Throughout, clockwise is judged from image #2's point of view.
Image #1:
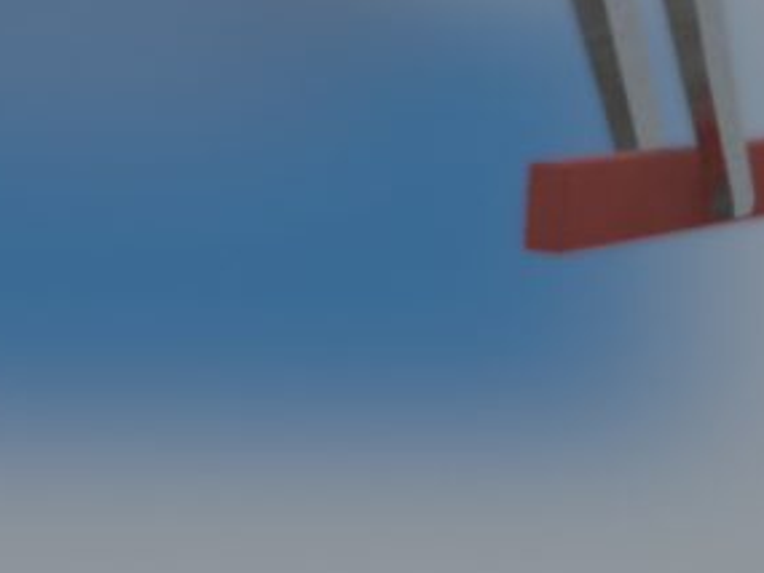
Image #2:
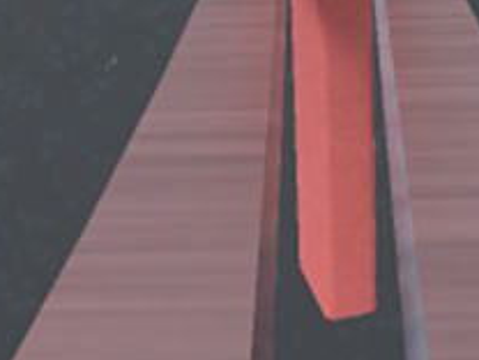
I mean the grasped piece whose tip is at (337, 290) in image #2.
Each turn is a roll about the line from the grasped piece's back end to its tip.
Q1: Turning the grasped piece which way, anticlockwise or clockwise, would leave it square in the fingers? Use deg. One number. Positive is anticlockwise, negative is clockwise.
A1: -17
